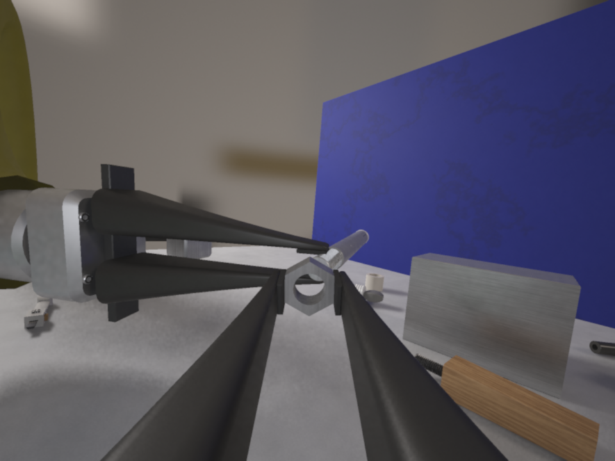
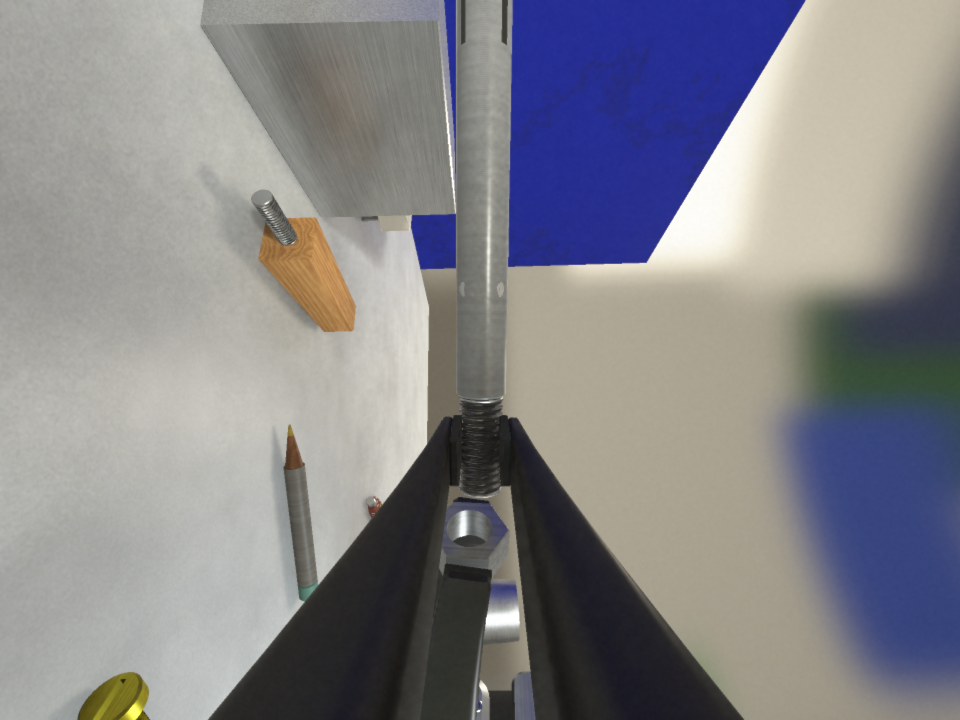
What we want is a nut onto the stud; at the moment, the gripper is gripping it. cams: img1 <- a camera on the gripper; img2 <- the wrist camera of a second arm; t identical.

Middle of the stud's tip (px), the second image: (480, 489)

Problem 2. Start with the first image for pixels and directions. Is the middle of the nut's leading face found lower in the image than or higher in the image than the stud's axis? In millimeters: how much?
Lower, 2.8 mm

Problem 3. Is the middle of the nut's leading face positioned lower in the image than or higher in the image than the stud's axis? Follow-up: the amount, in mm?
Lower, 2.8 mm

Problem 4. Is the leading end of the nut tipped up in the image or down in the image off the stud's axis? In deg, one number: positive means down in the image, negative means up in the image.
-2

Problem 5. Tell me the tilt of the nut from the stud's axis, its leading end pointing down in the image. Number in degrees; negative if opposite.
-2
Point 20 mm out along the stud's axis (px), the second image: (479, 556)
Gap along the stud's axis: 11.3 mm
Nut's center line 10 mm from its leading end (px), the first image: (309, 289)
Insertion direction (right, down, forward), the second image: [0.01, -0.99, -0.14]

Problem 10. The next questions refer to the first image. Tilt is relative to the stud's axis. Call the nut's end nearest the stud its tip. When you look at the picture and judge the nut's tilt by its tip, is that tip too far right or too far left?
The tip is too far left.

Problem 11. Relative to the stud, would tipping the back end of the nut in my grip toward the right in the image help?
No
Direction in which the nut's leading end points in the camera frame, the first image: [0.01, -0.14, 0.99]
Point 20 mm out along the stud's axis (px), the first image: (302, 280)
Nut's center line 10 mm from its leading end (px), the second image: (469, 552)
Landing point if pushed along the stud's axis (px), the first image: (317, 275)
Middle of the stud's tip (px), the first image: (318, 269)
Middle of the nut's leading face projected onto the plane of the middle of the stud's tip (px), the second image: (469, 489)
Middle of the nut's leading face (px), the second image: (469, 527)
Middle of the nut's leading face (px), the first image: (309, 281)
